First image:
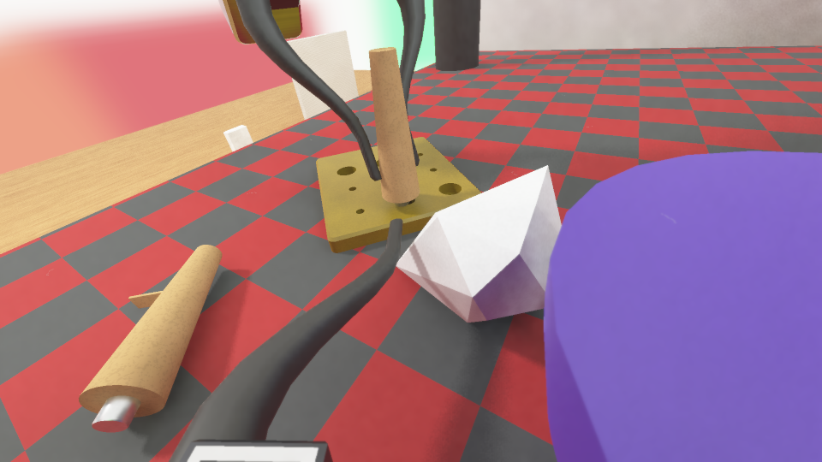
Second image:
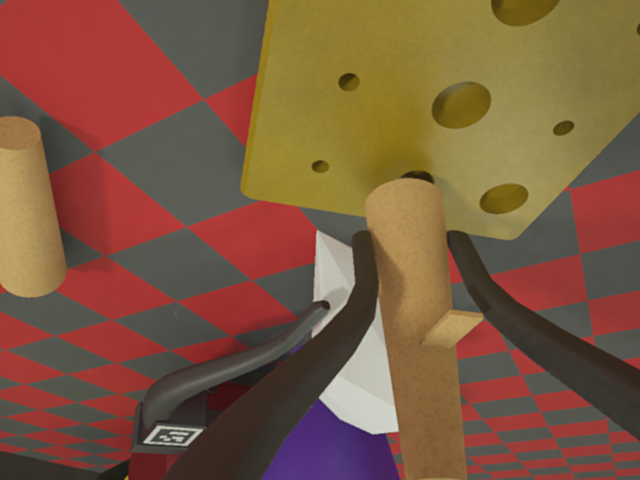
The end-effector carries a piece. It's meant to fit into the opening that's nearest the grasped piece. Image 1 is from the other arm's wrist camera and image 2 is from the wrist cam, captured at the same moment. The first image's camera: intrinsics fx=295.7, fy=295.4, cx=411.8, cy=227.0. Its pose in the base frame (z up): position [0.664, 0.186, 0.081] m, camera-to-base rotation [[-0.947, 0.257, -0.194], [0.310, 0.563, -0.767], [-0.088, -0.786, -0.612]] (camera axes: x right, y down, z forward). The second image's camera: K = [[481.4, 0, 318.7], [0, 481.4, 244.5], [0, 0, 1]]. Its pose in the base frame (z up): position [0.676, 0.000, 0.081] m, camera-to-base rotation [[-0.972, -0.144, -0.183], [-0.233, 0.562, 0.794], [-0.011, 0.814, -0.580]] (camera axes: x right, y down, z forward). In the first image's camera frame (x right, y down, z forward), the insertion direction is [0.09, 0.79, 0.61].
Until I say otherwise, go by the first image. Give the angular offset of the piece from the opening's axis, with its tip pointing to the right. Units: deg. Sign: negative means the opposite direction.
0

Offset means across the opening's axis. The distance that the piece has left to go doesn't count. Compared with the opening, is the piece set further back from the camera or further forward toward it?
Further forward

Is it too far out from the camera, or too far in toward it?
Too far in toward the camera, 2 mm.

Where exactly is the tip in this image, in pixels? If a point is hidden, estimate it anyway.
[402, 202]

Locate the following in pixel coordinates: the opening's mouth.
[406, 199]

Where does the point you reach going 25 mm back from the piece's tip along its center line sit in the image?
[395, 151]

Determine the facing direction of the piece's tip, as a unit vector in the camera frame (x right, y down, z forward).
[0.09, 0.79, 0.61]

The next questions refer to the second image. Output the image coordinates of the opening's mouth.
[415, 183]

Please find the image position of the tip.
[401, 187]

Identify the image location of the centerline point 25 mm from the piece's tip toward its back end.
[412, 282]

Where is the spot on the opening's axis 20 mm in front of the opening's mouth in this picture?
[425, 257]

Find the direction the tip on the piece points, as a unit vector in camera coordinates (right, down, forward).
[0.01, -0.81, 0.58]

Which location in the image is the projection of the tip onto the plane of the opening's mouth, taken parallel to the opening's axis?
[401, 186]

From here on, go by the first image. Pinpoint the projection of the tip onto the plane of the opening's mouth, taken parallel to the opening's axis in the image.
[402, 202]
